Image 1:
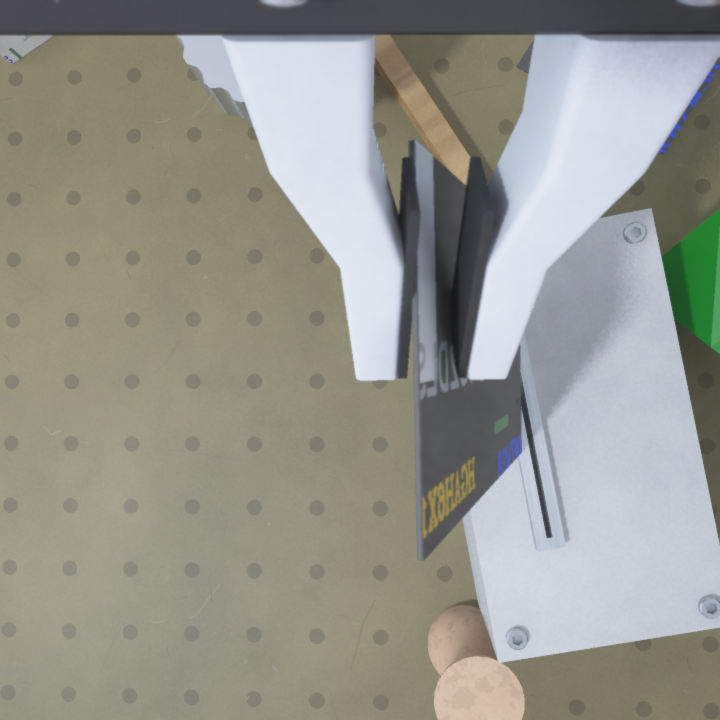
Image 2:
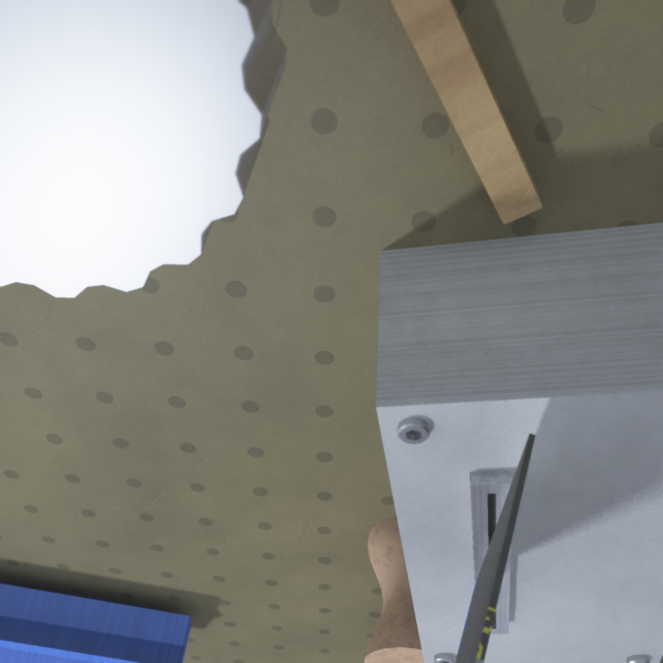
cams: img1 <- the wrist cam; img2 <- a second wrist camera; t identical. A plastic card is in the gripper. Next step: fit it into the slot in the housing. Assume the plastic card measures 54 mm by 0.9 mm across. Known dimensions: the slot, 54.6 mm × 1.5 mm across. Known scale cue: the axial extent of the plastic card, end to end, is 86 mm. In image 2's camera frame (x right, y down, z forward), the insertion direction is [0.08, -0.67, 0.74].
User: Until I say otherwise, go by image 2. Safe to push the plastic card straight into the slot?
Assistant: Not yet. Swing the plastic card's rear end 19° right, pivoting on its leading end. Twist it 10° counterclockwise, as seen from its rear end. Move the plastic card 2.6 mm left and 21.0 mm to the far side. Then push it straight in.
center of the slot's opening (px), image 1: [528, 428]
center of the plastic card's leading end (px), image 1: [518, 343]
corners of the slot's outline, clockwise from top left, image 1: [505, 324], [511, 322], [552, 534], [545, 535]
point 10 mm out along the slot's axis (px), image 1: [536, 431]
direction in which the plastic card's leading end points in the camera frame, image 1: [0.37, -0.04, 0.93]
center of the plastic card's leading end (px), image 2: [500, 521]
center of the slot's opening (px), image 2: [492, 570]
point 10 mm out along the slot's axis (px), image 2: [498, 620]
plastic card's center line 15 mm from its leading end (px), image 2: [480, 600]
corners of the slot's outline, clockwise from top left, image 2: [487, 496], [496, 496], [496, 627], [489, 627]
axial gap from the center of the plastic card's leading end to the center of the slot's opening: 1.8 mm
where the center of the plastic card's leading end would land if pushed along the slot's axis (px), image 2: [499, 512]
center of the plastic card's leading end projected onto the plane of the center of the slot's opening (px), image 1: [517, 343]
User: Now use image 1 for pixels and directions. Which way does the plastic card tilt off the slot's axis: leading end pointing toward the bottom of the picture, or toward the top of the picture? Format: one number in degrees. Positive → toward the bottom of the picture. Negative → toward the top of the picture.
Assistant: -4
